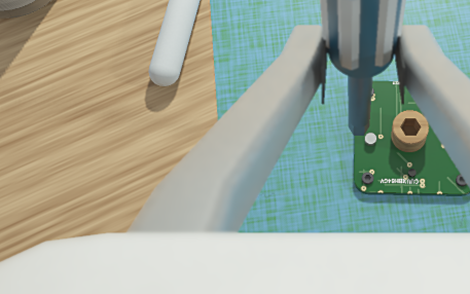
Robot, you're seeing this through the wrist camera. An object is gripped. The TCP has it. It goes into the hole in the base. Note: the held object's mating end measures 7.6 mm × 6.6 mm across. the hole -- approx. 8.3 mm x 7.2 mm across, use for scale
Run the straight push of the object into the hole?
No. Move the object 19.0 mm to the right and 11.4 mm further from the camera. Then push it straight in.

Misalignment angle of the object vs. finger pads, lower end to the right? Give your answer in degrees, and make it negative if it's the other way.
0

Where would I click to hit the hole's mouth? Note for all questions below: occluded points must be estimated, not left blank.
(410, 126)

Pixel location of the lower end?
(358, 127)

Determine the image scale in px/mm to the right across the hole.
2.6

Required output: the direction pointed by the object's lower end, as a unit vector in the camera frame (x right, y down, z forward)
[0.00, 0.44, 0.90]

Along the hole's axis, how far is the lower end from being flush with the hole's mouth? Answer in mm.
23.2 mm

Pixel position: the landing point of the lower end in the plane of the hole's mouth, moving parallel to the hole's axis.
(358, 147)

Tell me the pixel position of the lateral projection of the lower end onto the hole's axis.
(415, 104)
